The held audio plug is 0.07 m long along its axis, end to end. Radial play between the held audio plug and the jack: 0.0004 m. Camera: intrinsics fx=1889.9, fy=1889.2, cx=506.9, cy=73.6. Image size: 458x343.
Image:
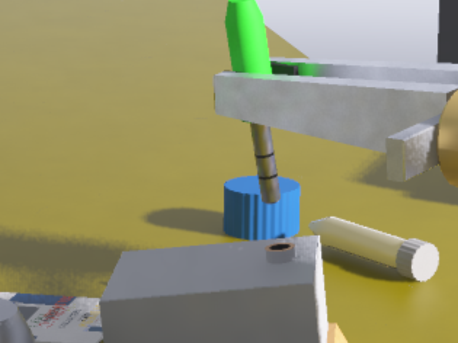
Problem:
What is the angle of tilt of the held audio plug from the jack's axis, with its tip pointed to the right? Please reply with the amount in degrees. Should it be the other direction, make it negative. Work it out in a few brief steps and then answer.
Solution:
Tip at (271, 201)
50 mm back along its center line: (249, 57)
If it were straight, that would be at (257, 52)
The difference has a component of 7.6 px to the left
At about 3.14 px/mm, that's 7.6 / 3.14 = 2.4 mm
Its rear end leans asin(2.4 / 50) = 3° that way, so its tip points to the right
=> 3
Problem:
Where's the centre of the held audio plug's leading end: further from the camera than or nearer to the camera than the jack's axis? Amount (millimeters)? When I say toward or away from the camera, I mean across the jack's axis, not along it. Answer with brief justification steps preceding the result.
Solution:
Tip at (271, 201), jack at (279, 247)
Gap along the axis ≈ 16.4 mm
Pushed straight in, it lands at (276, 249)
Its miss has a component of 1.9 px nearer to the camera
Scale that way ≈ 0.85 px/mm
Offset = 1.9 / 0.85 = 2.2 mm
=> nearer, 2.2 mm
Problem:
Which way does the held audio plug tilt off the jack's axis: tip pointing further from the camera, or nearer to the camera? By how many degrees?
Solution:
further, 7°
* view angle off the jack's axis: 74°
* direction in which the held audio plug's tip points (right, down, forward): [0.10, 0.94, 0.32]
